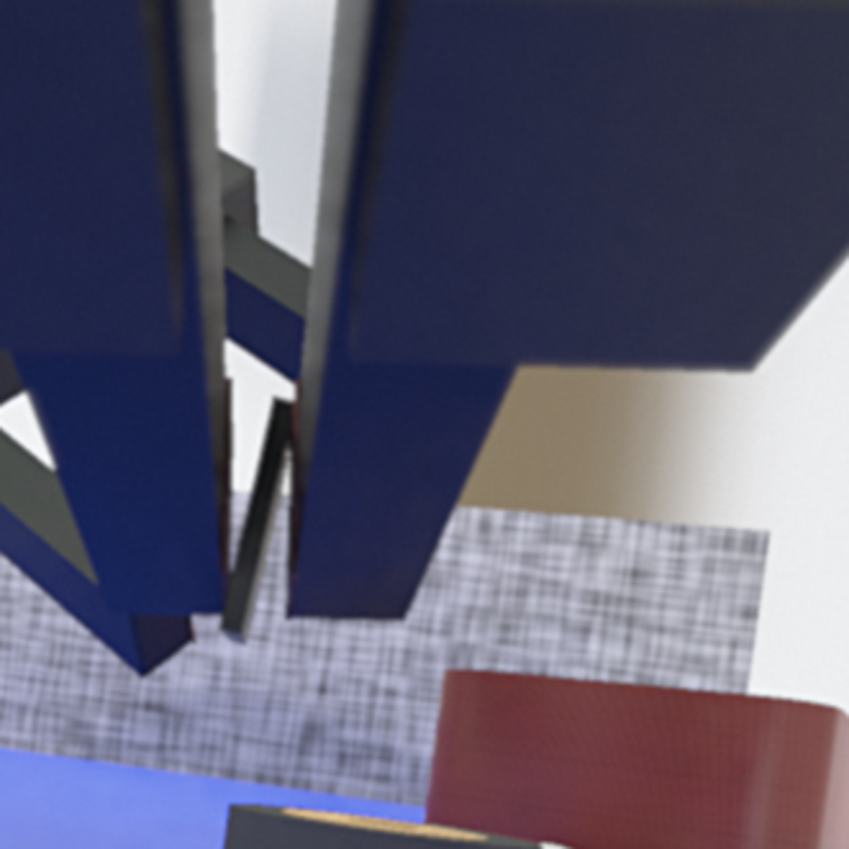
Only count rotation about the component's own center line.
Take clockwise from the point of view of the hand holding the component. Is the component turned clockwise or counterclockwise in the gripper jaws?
Clockwise
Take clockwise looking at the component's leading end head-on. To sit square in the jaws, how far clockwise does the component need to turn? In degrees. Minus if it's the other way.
12
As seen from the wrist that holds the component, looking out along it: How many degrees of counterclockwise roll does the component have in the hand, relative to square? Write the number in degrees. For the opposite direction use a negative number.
-12
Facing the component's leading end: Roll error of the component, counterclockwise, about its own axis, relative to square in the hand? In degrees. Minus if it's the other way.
12
